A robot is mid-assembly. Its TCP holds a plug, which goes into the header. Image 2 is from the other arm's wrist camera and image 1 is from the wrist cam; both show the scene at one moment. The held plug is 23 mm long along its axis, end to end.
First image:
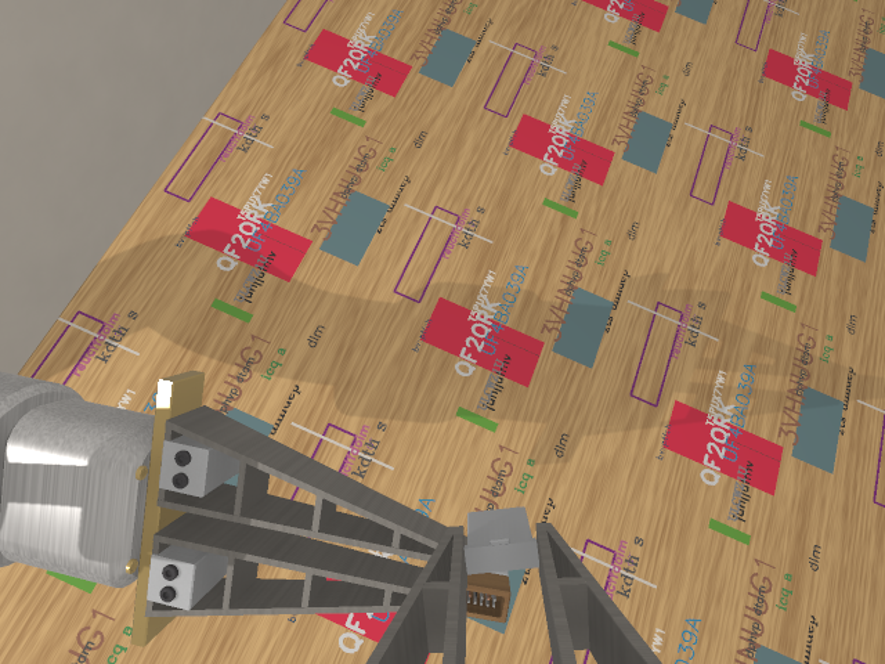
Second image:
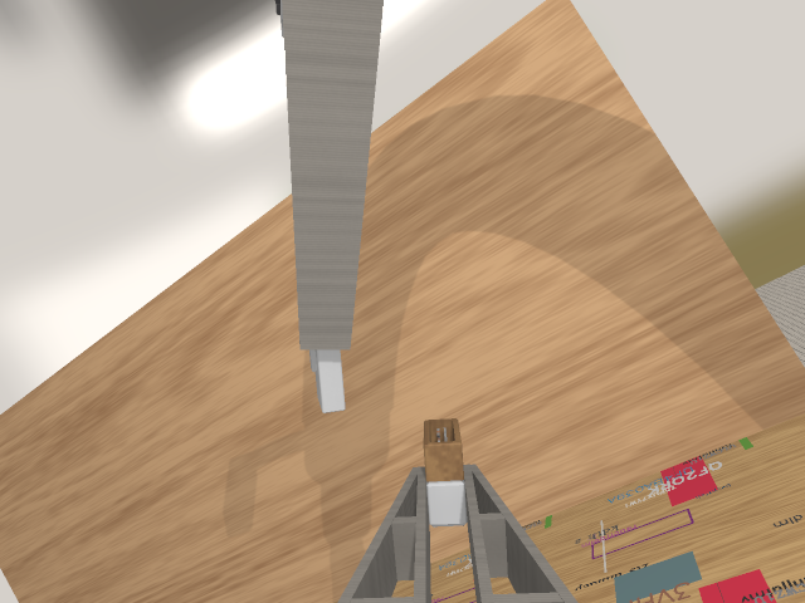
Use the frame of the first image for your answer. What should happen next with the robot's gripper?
Roll the plug 16 degrees clockwise, as seen from its tail end. Shift the plug 8.1 mm left and 30.7 mm to the far side. Then slide it straight in.
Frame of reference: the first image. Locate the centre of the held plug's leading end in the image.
x=497, y=519
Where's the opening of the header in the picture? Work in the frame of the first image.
x=475, y=602
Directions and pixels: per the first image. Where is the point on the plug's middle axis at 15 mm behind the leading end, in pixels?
x=500, y=543
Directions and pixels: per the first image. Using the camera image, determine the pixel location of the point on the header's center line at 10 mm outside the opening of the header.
x=476, y=621
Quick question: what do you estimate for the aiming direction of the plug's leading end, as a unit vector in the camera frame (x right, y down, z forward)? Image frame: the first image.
[0.06, -0.09, 0.99]
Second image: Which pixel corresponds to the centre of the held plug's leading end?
x=331, y=403
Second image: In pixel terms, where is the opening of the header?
x=441, y=430
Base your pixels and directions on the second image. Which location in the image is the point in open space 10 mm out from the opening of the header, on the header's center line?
x=439, y=396
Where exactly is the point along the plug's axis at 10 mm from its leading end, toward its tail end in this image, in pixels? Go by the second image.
x=327, y=370
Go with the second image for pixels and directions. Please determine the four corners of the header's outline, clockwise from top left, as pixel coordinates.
x=429, y=421, x=452, y=419, x=455, y=441, x=429, y=442
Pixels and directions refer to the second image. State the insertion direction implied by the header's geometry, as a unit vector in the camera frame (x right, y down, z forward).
[0.08, 0.99, 0.10]
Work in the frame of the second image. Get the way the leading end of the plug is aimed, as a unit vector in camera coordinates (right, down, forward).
[0.08, 0.99, 0.10]
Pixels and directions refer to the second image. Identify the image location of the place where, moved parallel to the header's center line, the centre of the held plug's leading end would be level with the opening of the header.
x=333, y=434
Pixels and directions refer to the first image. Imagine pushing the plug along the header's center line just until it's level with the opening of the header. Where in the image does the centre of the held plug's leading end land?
x=495, y=507
